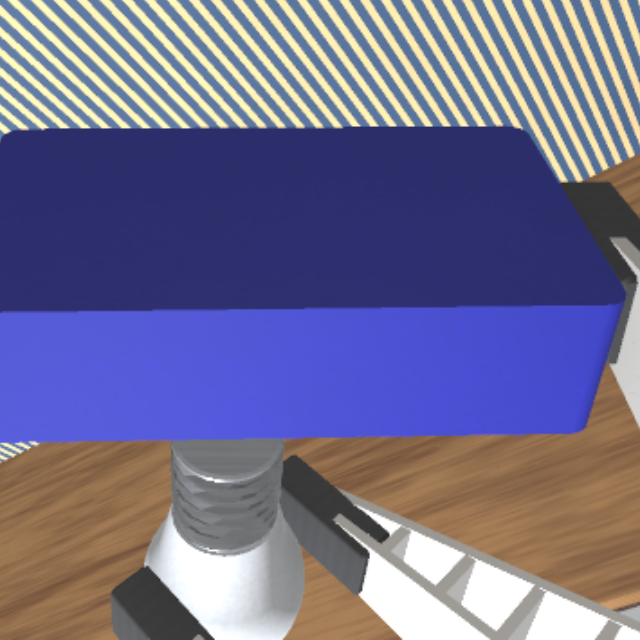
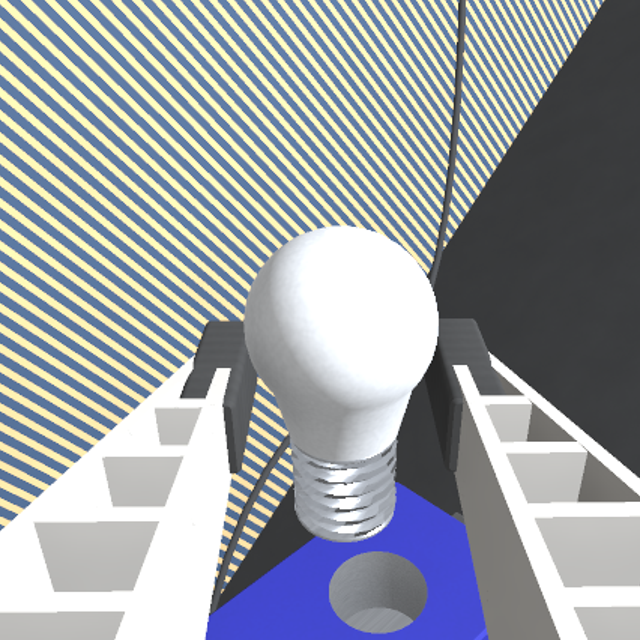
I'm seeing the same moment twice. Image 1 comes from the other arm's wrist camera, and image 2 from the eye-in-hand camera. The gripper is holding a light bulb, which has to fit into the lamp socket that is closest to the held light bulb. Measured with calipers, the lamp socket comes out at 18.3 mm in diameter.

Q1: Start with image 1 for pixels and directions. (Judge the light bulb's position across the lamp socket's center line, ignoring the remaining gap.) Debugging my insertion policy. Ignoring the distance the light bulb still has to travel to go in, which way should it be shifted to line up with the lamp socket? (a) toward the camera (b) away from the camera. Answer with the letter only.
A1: a
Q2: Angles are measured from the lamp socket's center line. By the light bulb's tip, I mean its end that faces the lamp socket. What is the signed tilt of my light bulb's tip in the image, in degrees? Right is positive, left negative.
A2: 2°
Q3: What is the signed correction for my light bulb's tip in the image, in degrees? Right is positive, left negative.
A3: -2°
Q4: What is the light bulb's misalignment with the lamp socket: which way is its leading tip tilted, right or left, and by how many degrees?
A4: Right, 2 degrees
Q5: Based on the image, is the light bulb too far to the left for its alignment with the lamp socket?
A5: No
